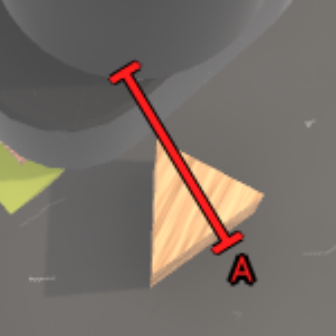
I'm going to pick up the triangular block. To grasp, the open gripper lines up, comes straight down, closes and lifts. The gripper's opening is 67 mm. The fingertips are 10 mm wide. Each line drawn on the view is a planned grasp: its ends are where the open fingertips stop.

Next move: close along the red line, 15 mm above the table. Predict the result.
It's held firmly, and lifts cleanly.
